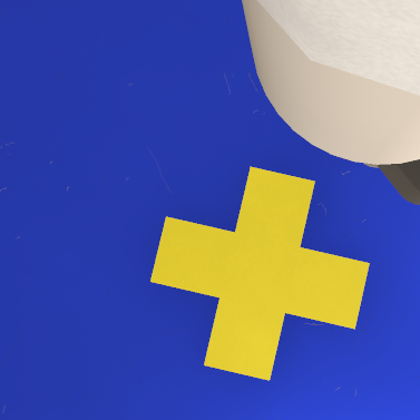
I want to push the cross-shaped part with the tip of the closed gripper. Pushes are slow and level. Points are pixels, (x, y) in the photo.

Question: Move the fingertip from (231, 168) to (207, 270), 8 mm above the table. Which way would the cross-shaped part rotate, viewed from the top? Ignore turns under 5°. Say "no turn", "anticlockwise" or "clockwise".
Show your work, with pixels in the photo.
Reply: In the photo, it goes mostly down.
The center of mass is at (260, 272).
The push's line passes left of the center of mass.
Pushing down, left of the center of mass, turns it counterclockwise.
Answer: anticlockwise
